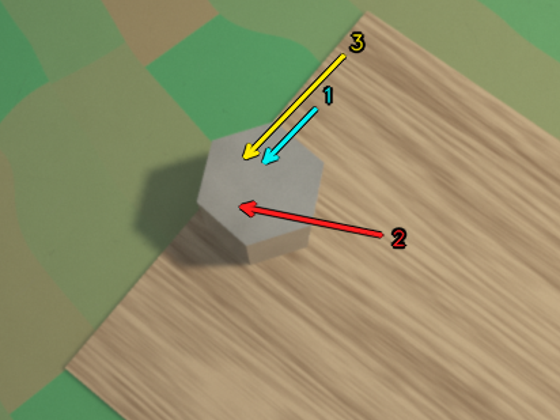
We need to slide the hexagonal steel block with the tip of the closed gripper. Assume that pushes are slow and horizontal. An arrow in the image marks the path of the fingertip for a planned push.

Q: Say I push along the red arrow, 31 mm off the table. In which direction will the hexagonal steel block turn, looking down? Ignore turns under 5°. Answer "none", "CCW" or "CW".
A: CW

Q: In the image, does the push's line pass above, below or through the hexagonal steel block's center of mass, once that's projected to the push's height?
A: Below it

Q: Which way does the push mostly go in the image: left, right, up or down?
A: left

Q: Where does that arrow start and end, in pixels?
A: From [380, 235] to [242, 206]
